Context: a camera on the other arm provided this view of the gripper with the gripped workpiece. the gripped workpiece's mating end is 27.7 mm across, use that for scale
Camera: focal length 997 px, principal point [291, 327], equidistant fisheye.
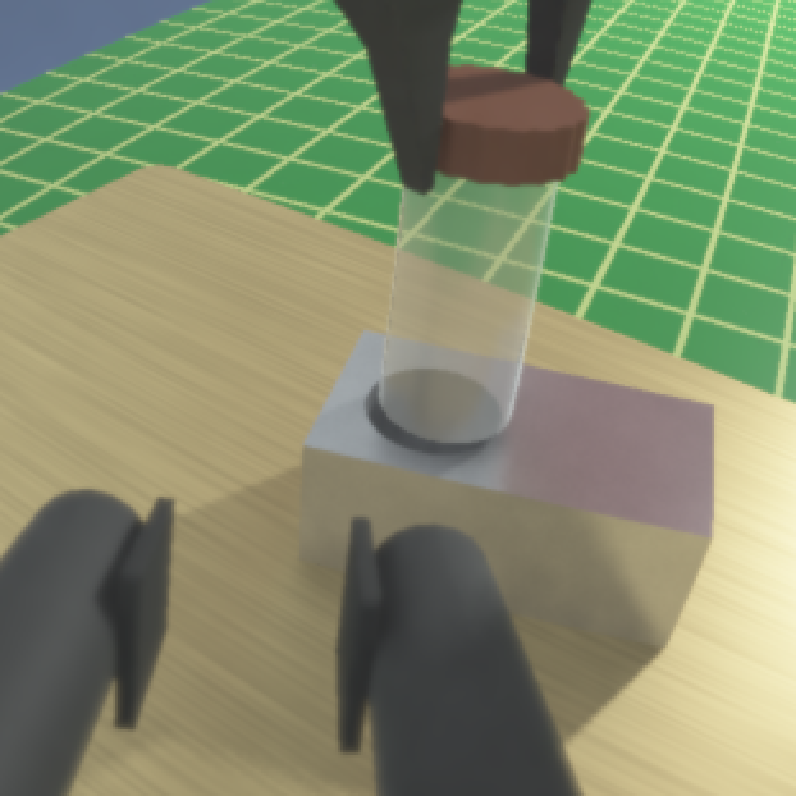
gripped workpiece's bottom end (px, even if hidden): [445, 404]
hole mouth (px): [433, 409]
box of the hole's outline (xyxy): [365, 368, 501, 454]
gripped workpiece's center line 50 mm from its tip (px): [480, 183]
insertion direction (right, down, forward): [-0.02, 0.83, 0.56]
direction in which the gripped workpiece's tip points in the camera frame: [-0.05, 0.84, 0.54]
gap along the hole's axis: 2.0 mm
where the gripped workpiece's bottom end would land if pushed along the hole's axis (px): [444, 412]
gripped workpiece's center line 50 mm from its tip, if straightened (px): [473, 185]

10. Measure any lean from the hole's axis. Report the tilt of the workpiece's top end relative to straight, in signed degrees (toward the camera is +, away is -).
-2°

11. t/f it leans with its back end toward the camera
false
